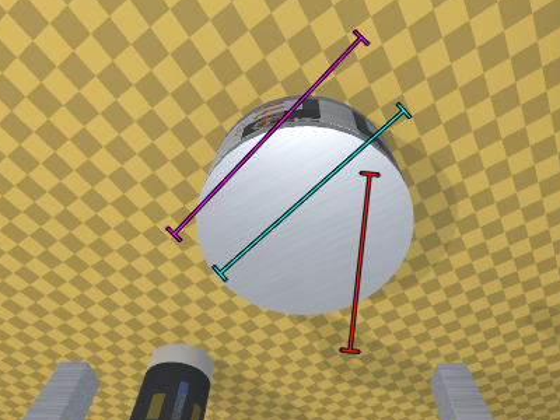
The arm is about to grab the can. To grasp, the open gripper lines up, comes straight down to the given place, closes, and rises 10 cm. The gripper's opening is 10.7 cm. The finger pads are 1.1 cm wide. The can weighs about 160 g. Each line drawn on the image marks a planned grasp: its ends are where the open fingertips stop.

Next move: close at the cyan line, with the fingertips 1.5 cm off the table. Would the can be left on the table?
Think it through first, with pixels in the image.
Open fingertips: (219, 273) and (403, 110)
Way in: clear.
The fingers overlap it by 2.0 cm from their tips.
Width at the pads: 8.4 cm
Once gripped, the pads press on it head-on.
Weight: about 160 g
Center of mass: (304, 215), 0.5 cm horizontally from the middle of where it's gripped
The pads can hold that.
Answer: No
